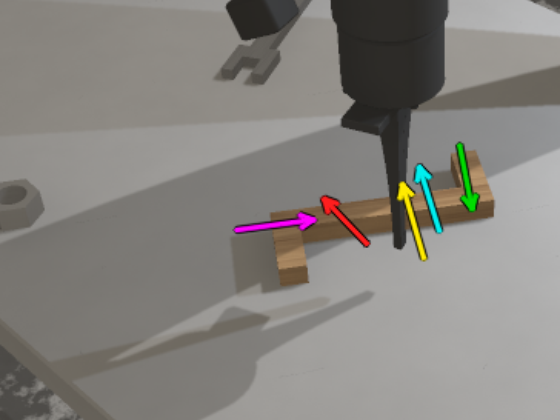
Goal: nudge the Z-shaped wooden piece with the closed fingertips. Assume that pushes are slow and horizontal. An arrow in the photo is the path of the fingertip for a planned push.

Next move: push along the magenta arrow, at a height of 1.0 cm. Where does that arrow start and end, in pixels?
From (236, 230) to (313, 219)

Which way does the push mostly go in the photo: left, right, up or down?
right

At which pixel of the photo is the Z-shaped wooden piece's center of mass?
(383, 214)

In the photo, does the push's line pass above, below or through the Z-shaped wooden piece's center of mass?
Through it

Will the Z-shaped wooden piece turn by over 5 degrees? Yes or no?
No
